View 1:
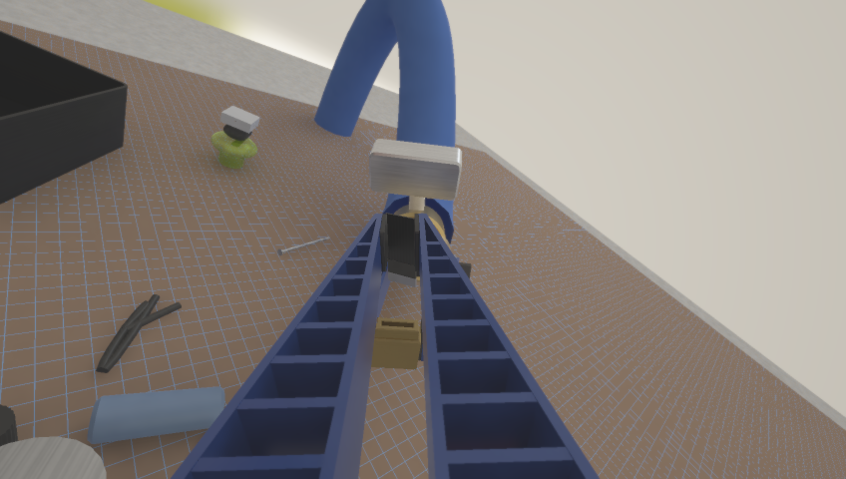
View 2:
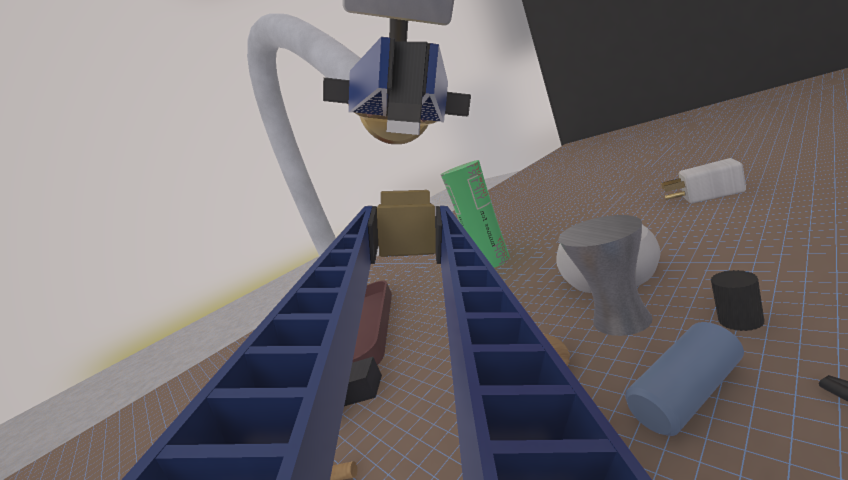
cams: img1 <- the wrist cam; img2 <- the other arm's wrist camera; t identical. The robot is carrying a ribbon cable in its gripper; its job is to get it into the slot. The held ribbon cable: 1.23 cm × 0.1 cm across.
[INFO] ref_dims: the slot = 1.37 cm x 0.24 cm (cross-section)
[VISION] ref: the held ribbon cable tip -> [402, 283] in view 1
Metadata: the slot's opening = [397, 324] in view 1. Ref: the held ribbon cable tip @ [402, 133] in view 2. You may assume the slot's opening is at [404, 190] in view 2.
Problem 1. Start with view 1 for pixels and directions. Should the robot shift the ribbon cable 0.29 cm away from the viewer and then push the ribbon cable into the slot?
No. That move goes the wrong way. Swing the ribbon cable's tail end 7° to the right and 6° toward the viewer, pivoting on its tip. Turn it 27° anticlockwise, as seen from its tail end. Shift the ribbon cable 0.29 cm toward the viewer. Then guide it straight in.

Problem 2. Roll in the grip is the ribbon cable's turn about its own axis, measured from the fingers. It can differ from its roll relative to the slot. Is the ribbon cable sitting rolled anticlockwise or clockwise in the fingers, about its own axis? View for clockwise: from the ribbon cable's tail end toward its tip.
clockwise
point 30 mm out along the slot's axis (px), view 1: [404, 268]
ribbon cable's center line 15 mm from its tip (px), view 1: [401, 250]
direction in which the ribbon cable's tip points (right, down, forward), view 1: [-0.01, 0.89, 0.46]
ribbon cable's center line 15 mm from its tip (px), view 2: [406, 88]
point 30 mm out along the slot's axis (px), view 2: [401, 106]
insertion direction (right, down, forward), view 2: [0.03, 0.98, 0.18]
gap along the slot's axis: 2.04 cm
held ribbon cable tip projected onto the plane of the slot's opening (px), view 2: [404, 191]
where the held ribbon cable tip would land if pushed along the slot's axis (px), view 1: [398, 319]

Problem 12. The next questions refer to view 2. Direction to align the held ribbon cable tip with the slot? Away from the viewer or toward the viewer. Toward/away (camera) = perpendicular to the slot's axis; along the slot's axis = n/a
away

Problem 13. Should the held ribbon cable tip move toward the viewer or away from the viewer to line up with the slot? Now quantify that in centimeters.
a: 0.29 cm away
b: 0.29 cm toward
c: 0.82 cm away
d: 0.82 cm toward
a
